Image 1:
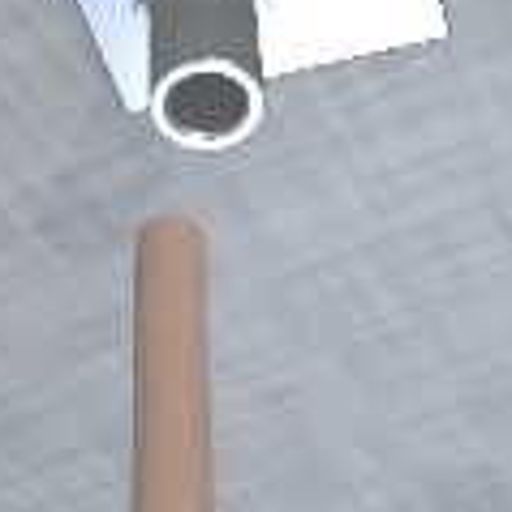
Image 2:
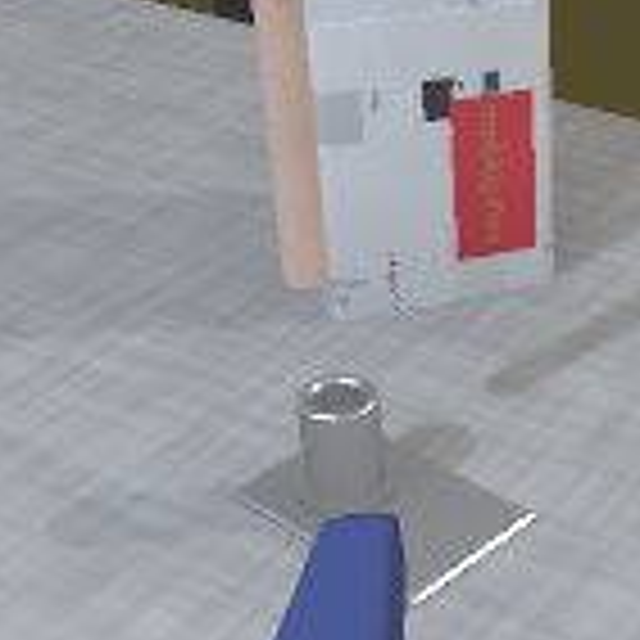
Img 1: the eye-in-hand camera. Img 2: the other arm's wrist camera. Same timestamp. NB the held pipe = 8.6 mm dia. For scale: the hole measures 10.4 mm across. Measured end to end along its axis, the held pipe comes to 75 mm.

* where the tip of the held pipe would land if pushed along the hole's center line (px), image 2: (318, 385)
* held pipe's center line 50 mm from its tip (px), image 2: (280, 28)
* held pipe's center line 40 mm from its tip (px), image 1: (173, 501)
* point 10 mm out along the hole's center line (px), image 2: (333, 352)
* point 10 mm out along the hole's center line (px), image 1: (208, 153)
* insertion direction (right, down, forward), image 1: [-0.06, -0.82, 0.57]
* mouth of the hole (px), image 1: (206, 106)
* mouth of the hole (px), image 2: (337, 395)
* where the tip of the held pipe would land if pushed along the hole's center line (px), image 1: (169, 117)
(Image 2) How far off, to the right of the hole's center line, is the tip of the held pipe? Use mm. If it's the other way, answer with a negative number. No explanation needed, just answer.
-3.5
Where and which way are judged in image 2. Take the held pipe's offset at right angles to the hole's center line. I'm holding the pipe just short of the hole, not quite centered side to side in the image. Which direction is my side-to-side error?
Leftward.
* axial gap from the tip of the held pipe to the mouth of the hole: 24.8 mm
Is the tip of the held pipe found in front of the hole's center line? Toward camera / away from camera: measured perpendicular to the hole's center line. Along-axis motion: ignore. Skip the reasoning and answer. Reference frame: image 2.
no
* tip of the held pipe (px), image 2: (306, 277)
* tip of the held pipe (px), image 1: (169, 240)
